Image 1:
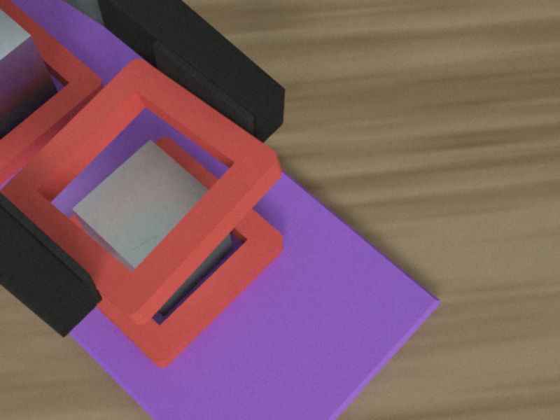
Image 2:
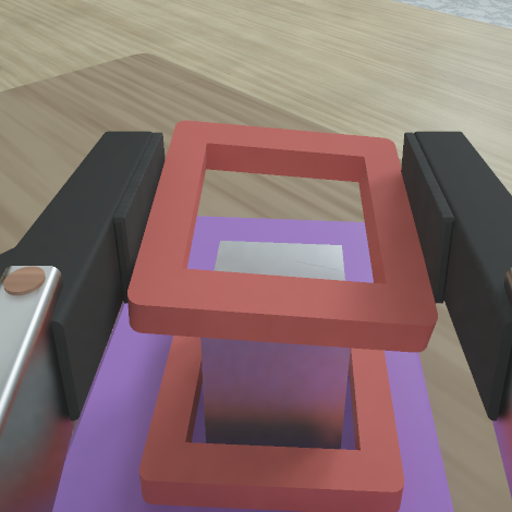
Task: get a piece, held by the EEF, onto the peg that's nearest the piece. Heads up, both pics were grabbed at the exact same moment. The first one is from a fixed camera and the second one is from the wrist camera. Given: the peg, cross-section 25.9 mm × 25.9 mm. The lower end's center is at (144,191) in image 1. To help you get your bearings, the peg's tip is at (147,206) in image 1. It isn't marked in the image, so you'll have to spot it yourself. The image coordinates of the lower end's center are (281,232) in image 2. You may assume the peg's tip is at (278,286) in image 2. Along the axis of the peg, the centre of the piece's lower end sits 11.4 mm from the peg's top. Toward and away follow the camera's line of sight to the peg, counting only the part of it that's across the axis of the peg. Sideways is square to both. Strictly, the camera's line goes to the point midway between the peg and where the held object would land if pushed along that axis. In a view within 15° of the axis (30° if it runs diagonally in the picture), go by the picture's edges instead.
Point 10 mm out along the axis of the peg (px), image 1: (140,188)
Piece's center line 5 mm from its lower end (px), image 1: (136,180)
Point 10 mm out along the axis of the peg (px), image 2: (279,244)
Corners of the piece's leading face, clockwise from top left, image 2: (176,145), (387,163), (430,354), (126,333)
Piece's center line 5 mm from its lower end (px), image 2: (284,212)
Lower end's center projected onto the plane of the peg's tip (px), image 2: (280,279)
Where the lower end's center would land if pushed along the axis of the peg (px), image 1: (151,211)
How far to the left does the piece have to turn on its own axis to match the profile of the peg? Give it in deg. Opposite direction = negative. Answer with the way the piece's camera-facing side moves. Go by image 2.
1.8
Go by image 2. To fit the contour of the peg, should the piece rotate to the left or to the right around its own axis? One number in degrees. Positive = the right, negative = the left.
-1.8
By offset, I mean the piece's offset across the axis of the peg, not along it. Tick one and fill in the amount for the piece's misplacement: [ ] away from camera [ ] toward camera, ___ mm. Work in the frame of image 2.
Away from camera, 1.7 mm
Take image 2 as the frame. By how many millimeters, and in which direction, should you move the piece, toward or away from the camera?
1.7 mm toward the camera
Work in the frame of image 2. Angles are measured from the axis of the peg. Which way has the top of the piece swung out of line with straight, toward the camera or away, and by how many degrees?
Toward the camera, 8.1°
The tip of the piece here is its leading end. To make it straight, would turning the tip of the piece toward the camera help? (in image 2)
Yes
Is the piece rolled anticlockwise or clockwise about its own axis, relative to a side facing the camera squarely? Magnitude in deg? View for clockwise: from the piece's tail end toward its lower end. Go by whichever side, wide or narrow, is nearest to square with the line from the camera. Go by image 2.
5.2° anticlockwise
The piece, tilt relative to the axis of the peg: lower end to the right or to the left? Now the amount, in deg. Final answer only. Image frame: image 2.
4.6° left
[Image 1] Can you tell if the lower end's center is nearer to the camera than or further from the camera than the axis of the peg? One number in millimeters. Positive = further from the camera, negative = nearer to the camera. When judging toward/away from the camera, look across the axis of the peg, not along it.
-1.7
